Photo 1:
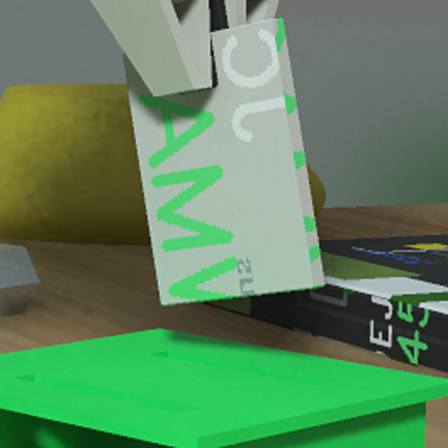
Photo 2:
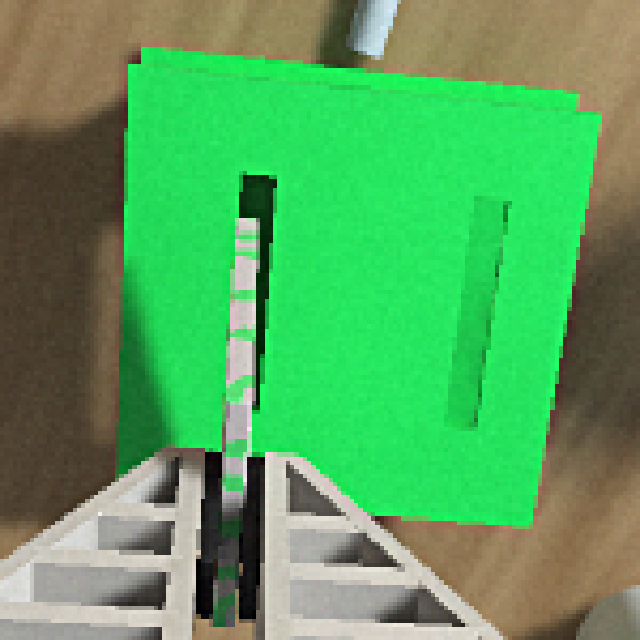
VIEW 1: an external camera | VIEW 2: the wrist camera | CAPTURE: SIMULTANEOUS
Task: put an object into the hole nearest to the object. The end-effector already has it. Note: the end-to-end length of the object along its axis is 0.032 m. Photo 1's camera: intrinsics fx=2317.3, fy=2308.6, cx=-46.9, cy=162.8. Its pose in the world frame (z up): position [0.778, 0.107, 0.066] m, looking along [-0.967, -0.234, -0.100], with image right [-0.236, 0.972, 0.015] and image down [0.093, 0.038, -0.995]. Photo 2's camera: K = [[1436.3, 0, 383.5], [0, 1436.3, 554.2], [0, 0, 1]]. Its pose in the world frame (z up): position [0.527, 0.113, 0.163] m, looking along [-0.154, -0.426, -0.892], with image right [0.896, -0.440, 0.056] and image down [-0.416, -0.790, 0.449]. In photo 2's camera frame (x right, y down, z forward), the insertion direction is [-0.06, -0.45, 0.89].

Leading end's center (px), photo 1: (241, 296)
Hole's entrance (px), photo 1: (239, 367)
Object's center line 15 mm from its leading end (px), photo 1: (221, 173)
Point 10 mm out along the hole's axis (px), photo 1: (241, 285)
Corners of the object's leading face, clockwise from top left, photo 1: (161, 306), (172, 304), (325, 286), (314, 288)
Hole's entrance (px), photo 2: (250, 297)
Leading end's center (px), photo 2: (239, 326)
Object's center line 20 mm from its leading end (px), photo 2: (234, 440)
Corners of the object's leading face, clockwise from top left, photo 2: (236, 216), (258, 218), (242, 426), (222, 425)
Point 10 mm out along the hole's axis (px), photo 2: (247, 326)
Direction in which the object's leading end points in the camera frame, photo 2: [-0.05, -0.63, 0.77]
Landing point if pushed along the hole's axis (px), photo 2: (242, 302)
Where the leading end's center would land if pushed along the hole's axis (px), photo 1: (239, 365)

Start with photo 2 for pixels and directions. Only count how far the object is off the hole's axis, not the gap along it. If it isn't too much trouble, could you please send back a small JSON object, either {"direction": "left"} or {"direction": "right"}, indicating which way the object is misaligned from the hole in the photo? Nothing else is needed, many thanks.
{"direction": "left"}

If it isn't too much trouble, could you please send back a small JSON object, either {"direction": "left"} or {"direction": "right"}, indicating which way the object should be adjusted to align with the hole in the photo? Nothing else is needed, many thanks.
{"direction": "right"}

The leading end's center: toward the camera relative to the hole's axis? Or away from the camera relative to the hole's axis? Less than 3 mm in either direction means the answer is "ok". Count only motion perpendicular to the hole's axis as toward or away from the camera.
ok

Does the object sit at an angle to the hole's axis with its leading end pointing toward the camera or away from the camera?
Toward

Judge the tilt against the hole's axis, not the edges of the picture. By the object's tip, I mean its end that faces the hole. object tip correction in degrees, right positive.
2

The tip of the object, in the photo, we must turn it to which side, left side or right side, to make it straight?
right

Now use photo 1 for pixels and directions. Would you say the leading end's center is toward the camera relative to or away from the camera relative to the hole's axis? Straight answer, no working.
Away

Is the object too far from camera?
Yes

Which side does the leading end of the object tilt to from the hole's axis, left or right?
Right
